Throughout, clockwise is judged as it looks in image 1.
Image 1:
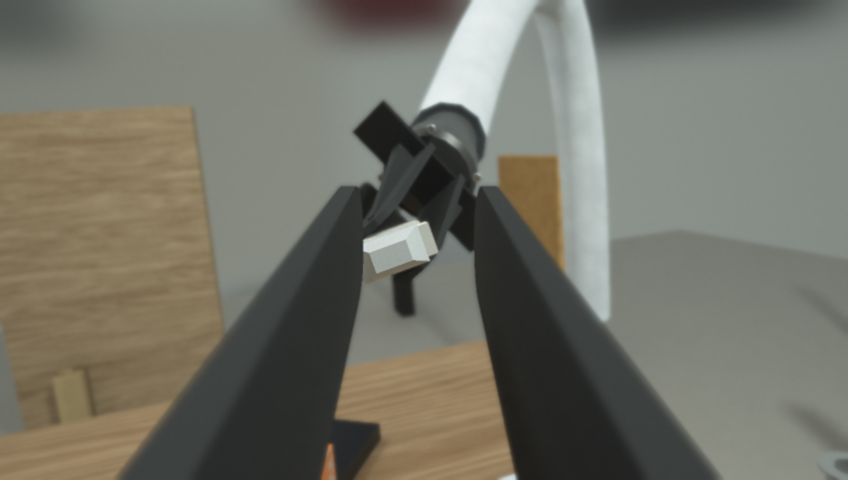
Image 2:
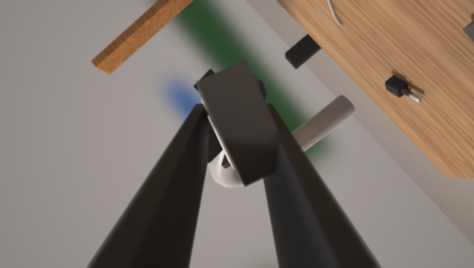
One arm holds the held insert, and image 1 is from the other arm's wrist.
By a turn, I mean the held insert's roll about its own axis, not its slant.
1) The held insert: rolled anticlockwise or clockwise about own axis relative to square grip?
Clockwise
